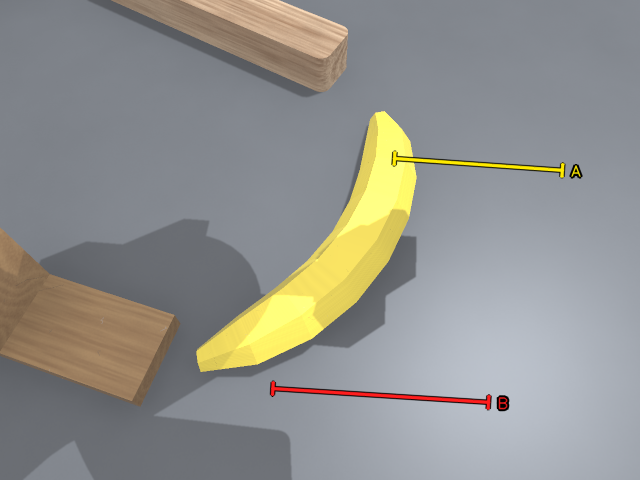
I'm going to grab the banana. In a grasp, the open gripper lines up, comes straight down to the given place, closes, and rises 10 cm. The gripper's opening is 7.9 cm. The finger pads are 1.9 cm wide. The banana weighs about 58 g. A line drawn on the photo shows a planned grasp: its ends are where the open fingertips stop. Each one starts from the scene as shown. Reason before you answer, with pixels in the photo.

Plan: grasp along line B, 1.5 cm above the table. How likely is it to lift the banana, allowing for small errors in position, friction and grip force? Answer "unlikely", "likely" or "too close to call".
Open fingertips: [272, 388] and [488, 402]
Way in: clear.
Between the pads: nothing. They close 0.9 cm to the side of it.
Answer: unlikely

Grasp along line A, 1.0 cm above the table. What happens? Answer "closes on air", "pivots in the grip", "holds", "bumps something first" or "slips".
Open fingertips: [394, 158] and [562, 170]
Way in: a finger hits the banana at [376, 156].
Answer: bumps something first
